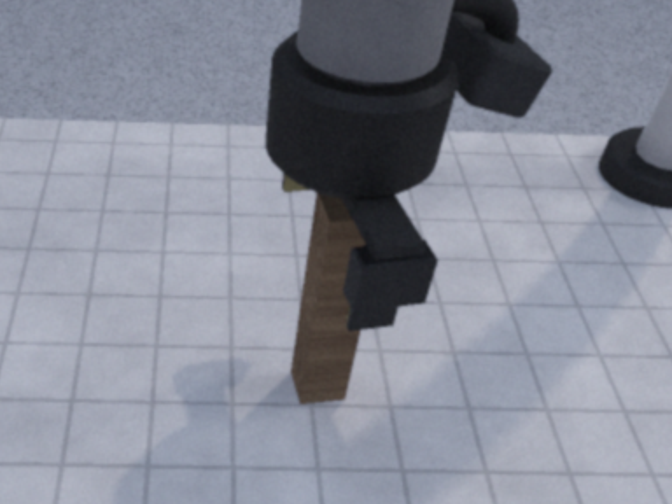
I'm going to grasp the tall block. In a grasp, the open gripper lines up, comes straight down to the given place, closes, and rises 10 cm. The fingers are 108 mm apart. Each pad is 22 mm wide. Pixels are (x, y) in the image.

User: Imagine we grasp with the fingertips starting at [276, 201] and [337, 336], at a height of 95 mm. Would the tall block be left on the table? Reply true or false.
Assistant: false
